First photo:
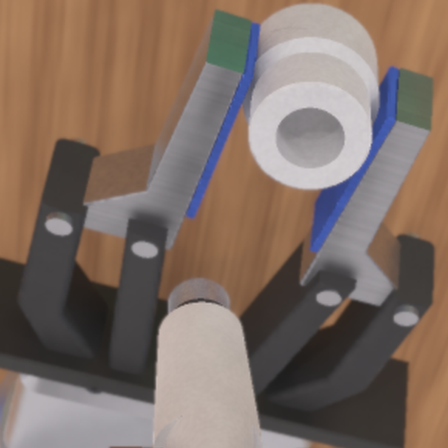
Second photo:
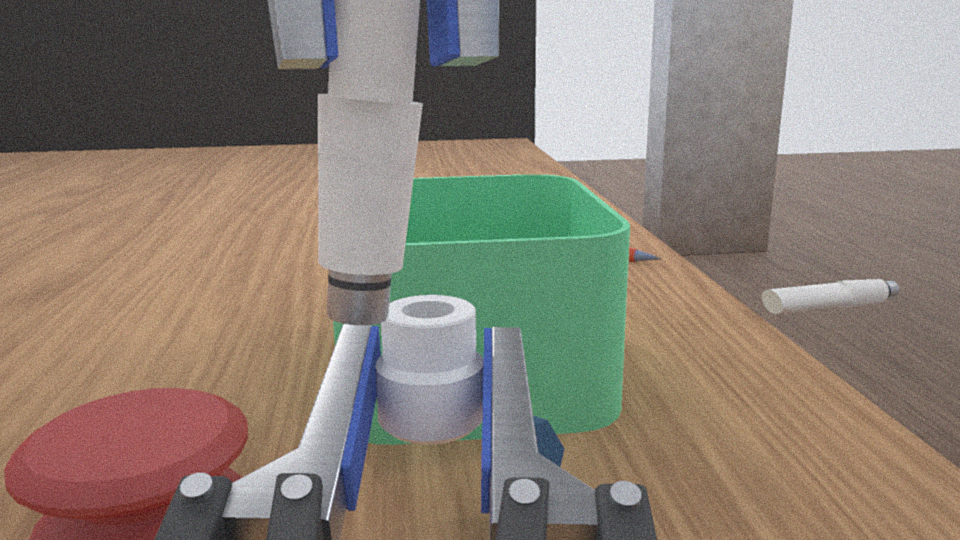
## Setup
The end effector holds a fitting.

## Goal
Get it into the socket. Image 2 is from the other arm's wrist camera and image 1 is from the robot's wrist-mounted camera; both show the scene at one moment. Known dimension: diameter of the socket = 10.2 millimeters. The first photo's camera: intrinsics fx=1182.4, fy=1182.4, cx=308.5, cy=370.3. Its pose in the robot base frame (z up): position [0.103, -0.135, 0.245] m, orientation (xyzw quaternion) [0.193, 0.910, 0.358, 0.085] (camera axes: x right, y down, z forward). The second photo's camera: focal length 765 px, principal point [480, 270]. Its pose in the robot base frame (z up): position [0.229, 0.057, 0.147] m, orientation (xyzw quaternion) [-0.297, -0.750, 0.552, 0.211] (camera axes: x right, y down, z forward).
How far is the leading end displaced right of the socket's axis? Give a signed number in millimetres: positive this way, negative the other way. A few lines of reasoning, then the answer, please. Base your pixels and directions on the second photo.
Leading end at [357, 316], socket at [428, 309]
Gap along the axis ≈ 8.7 mm
Pushed straight in, it lands at [360, 368]
Its miss has a component of 69.3 px left
Scale that way ≈ 5.79 px/mm
Offset = 69.3 / 5.79 = 12.0 mm
Answer: -12.0

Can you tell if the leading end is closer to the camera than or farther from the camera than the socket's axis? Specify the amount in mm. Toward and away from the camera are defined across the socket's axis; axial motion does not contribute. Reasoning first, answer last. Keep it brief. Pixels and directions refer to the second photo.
The second photo: leading end at [357, 316], socket at [428, 309]
The first photo: leading end at [198, 301], socket at [310, 138]
Let g be the gap along the axis, d the offset away from the second photo's camera, and s the offset to the right in the second photo
s ≈ -12.0 mm
In the second photo it looks -0.7 mm out along the axis: 0.94 g + 0.33 d + 0.01 s = -0.7
In the first photo it looks 24.9 mm out along the axis: 0.51 g - 0.84 d + 0.17 s = 24.9
Solving: g = 8.8 mm, d = -26.7 mm
Answer: 26.7 mm closer

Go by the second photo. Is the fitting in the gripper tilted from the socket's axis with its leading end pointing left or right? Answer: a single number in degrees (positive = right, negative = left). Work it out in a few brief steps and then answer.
Leading end at [357, 316]
30 mm back along its center line: [369, 117]
If it were straight, that would be at [346, 117]
The difference has a component of 23.2 px right
At about 7.06 px/mm, that's 23.2 / 7.06 = 3.3 mm
Its rear end leans asin(3.3 / 30) = 6° that way, so its leading end points left
Answer: -6

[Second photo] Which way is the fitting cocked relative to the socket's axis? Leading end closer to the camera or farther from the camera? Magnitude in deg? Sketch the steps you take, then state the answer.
If it were straight, the fitting would be seen about 71° from end-on
It's seen about 72° from end-on
Its rear end leans 72 - 71 = 1° farther from the camera, so its leading end points closer to the camera
Answer: 1° closer

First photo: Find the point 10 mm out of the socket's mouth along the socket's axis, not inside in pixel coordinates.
[309, 176]

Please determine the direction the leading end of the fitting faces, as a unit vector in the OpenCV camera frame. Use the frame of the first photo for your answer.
[-0.11, -0.66, 0.75]

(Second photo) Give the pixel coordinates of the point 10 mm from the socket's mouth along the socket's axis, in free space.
[426, 258]

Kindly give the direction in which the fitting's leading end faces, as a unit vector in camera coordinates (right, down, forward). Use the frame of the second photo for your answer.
[-0.10, 0.97, 0.23]

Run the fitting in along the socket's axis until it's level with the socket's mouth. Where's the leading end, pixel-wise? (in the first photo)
[202, 267]

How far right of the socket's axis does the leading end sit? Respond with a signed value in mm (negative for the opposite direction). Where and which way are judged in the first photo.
-14.9
